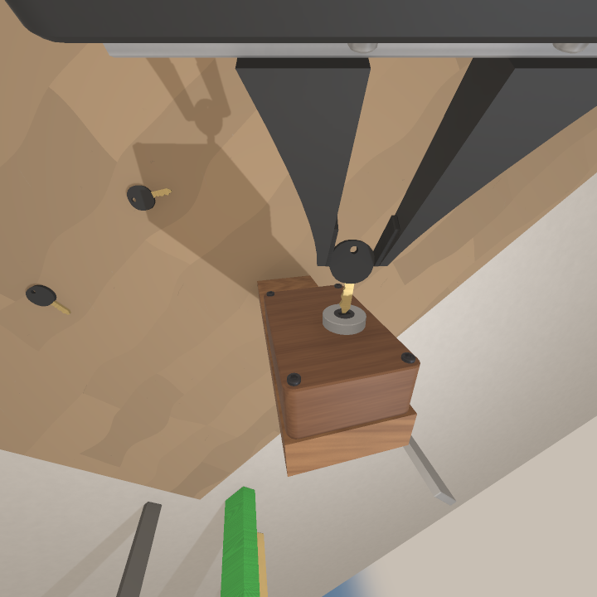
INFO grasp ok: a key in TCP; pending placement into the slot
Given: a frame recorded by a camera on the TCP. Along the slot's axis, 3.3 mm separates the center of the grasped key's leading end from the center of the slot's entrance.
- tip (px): (343, 311)
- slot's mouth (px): (344, 313)
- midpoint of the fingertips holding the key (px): (351, 260)
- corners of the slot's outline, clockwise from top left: (337, 312), (348, 311), (350, 314), (339, 315)
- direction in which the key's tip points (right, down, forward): [-0.06, 0.90, 0.42]
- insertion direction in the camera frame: [0.03, 0.90, 0.44]
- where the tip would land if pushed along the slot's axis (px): (343, 316)
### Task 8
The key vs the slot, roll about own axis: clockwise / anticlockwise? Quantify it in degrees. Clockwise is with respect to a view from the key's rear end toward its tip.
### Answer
Can't tell exactly from this view: somewhere between 45 degrees clockwise and 2 degrees clockwise. A closer look or another angle would help.
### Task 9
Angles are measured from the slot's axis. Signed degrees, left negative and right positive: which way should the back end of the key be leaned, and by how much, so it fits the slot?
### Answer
-5°
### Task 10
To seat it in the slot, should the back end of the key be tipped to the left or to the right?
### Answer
left
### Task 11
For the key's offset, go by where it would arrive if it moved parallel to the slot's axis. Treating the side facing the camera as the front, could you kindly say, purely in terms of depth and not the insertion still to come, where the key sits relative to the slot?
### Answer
In front of it
